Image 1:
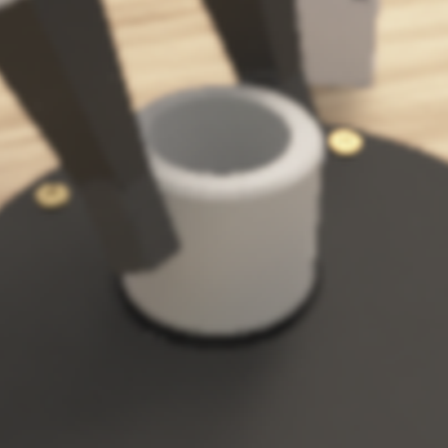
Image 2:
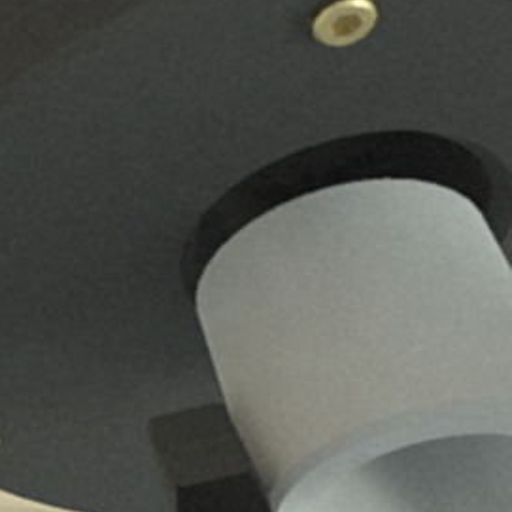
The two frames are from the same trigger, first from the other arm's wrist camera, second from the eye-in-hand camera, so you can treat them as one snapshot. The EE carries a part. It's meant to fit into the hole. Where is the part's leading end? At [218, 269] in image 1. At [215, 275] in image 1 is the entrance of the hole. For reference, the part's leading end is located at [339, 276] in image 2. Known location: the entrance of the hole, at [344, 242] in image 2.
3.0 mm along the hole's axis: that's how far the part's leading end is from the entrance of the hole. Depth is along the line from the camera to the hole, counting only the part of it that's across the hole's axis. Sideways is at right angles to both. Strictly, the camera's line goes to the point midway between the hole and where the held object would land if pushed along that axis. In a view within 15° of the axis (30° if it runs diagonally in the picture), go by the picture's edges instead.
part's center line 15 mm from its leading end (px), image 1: [219, 191]
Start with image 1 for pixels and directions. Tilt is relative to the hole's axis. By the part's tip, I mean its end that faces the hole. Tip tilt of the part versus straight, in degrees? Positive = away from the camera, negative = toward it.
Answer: -2°
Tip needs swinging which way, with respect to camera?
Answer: Away from the camera.
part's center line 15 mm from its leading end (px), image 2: [391, 400]
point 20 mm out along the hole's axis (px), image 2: [410, 411]
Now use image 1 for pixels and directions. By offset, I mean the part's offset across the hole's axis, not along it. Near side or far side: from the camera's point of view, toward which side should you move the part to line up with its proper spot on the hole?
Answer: Far side
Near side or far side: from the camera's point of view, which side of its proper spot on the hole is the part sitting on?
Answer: Near side
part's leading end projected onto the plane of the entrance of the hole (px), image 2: [330, 254]
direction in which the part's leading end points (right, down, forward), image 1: [-0.05, 0.69, 0.72]
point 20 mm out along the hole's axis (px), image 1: [217, 173]
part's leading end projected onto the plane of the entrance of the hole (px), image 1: [217, 283]
